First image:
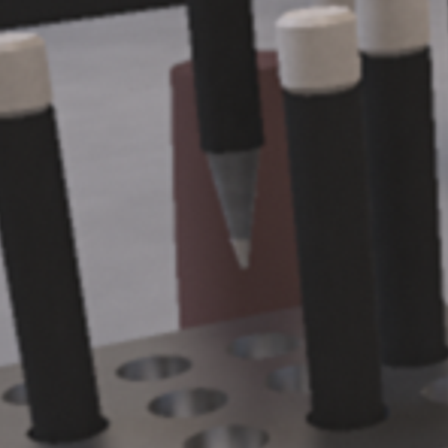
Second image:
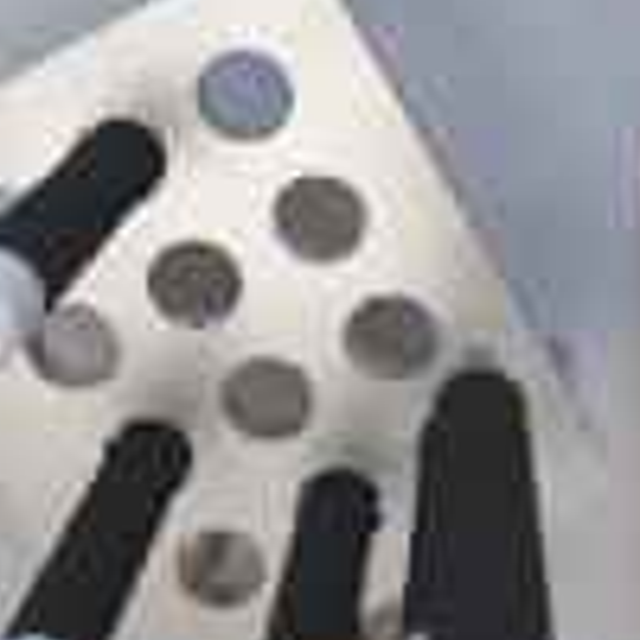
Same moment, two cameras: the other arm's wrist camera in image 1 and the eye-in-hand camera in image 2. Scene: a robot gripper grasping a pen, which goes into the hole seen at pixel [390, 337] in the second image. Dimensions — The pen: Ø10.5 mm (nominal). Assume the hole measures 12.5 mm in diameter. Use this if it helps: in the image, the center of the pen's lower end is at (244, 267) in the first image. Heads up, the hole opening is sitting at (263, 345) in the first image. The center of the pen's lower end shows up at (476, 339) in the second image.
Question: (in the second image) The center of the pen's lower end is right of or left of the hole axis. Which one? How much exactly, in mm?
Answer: Right, 10.9 mm
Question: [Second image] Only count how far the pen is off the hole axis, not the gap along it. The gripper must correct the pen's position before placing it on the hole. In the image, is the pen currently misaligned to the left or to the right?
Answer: To the right
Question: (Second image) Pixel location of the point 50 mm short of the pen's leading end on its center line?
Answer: (486, 561)
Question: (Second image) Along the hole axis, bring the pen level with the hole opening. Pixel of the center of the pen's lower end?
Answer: (477, 308)
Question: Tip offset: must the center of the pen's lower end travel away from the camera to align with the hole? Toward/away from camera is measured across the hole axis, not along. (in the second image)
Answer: Yes
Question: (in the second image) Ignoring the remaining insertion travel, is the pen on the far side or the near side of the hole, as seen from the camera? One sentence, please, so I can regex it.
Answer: It is on the near side.
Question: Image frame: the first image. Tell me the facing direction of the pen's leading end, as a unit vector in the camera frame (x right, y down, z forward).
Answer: [0.08, 0.90, 0.42]
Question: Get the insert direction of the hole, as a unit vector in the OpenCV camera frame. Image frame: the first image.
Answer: [0.09, 0.89, 0.45]
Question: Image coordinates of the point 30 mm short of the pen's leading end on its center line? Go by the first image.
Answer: (226, 83)
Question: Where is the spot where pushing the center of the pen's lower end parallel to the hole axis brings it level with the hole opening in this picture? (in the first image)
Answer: (250, 324)
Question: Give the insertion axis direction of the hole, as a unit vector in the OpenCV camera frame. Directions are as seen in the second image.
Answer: [0.00, -0.23, 0.97]
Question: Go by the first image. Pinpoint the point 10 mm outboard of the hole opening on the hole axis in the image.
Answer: (256, 286)
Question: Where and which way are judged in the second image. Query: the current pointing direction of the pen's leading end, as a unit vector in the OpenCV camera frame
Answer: [-0.03, -0.23, 0.97]
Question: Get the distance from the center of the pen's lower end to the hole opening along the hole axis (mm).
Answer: 10.0 mm
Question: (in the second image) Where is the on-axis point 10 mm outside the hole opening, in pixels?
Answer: (384, 369)
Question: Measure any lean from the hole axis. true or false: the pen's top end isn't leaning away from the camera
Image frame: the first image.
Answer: false
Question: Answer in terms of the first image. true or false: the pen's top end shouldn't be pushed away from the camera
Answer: true
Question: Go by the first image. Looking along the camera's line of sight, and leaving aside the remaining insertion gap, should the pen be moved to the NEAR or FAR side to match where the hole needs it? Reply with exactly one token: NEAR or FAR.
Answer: NEAR
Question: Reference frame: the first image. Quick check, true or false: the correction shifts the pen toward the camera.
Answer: True
